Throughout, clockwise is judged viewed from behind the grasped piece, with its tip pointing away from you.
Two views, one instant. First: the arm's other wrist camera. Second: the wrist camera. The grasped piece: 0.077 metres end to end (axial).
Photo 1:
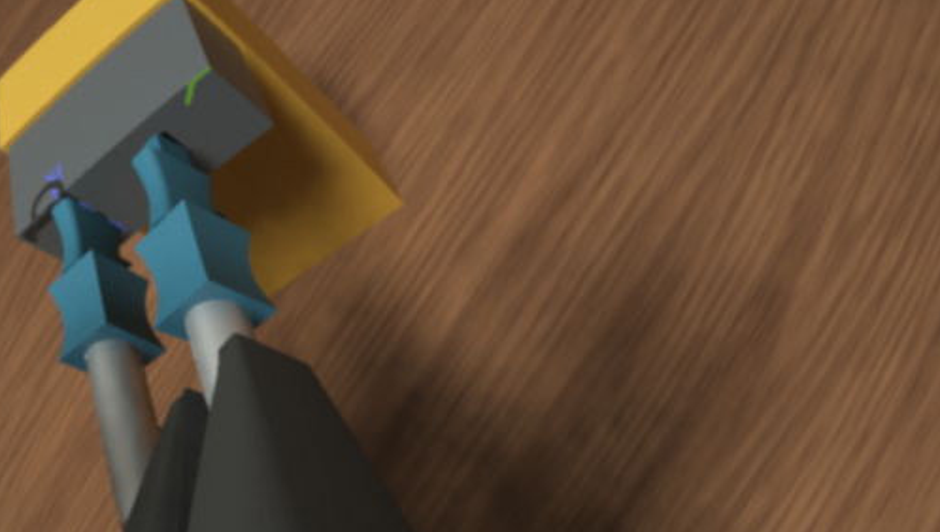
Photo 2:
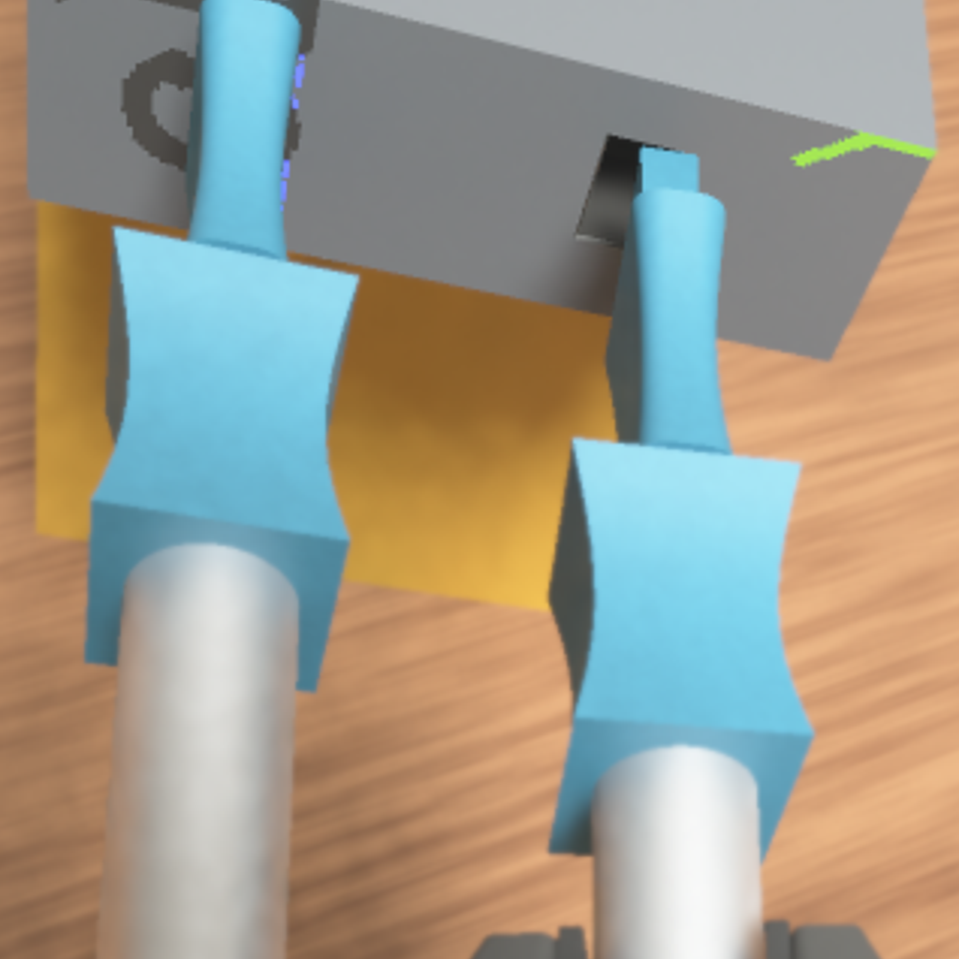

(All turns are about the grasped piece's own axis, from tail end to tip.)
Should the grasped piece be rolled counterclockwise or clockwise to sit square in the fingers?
counterclockwise
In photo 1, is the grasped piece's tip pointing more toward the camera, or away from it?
away
